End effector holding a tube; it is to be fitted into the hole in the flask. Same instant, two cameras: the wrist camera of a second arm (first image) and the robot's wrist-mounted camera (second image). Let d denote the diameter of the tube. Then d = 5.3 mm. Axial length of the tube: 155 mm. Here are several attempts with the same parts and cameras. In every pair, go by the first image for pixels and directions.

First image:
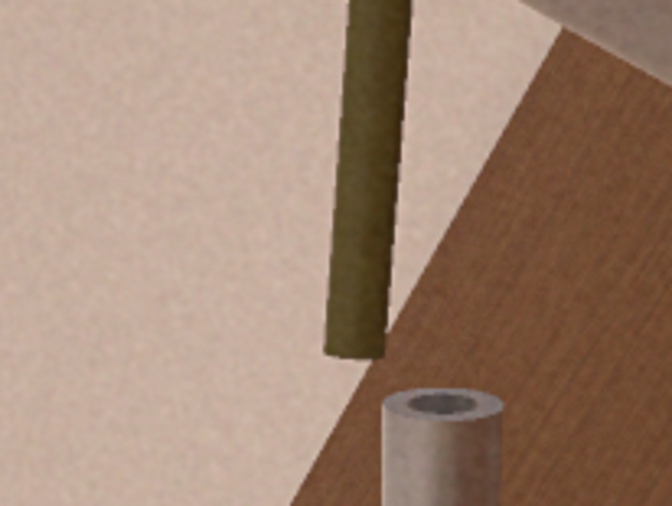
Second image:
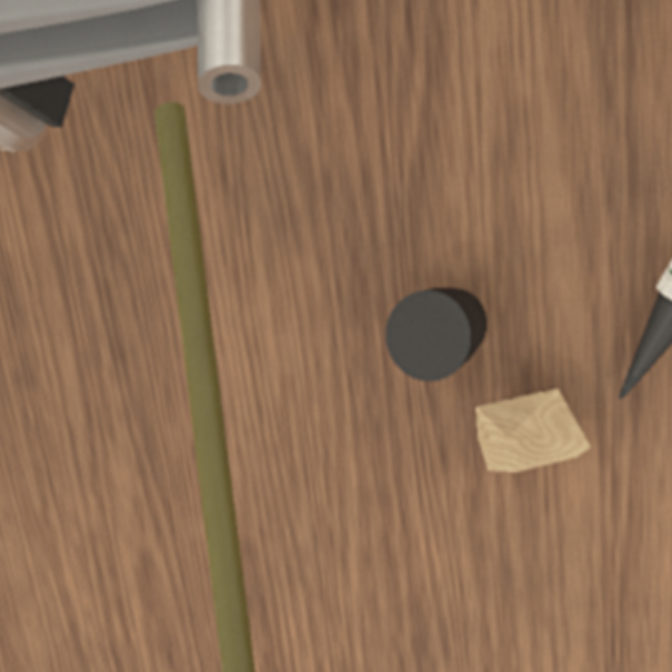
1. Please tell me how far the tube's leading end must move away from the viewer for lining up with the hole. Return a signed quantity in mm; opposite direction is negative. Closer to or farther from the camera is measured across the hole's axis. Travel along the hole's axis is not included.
7.0

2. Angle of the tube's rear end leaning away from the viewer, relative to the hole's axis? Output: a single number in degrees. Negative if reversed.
5
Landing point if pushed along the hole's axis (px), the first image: x=354, y=425
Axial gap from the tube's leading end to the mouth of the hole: 6.4 mm

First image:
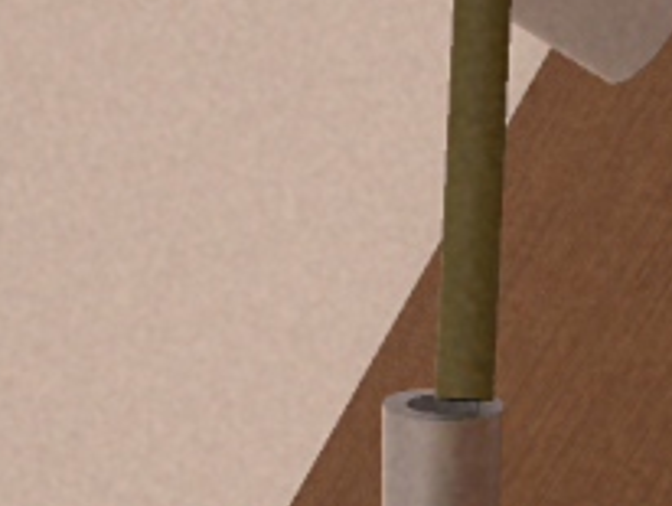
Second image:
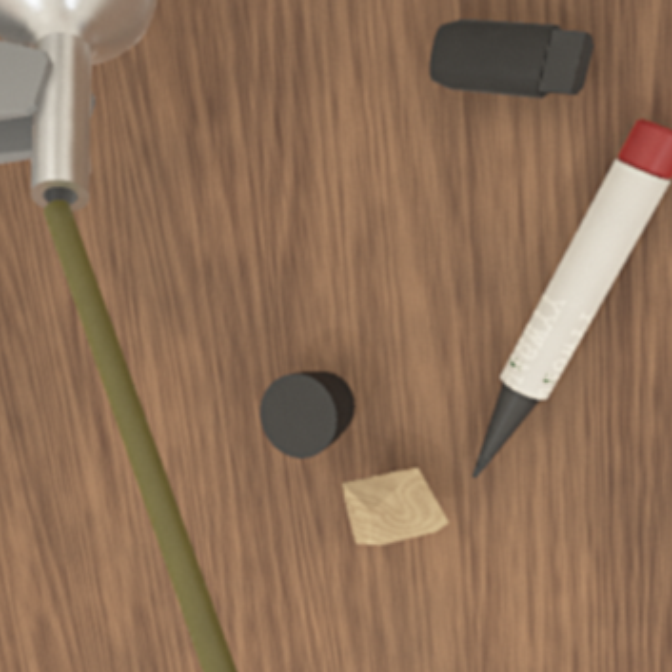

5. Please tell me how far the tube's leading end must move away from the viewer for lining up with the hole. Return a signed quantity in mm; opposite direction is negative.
2.3

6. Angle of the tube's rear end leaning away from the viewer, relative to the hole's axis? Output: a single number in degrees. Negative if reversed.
20
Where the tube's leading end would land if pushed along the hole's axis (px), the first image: x=463, y=411
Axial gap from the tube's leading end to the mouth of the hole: 1.1 mm
